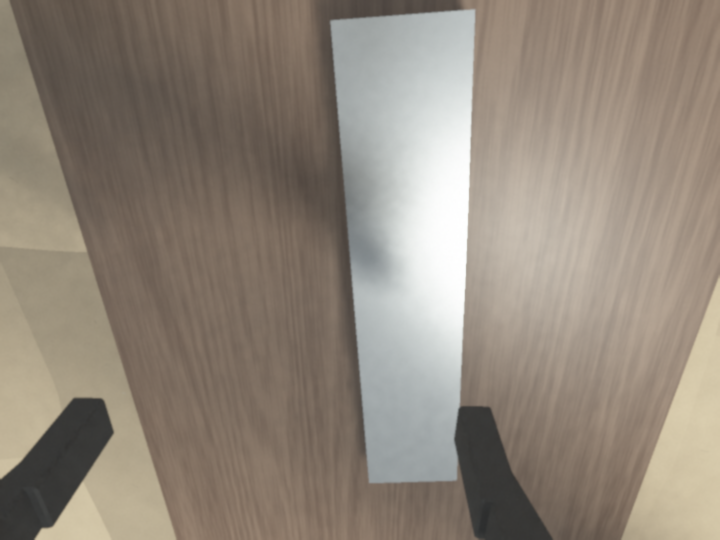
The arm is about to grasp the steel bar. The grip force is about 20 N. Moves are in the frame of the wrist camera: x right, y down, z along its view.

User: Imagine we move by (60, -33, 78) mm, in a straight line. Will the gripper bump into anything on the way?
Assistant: Yes.
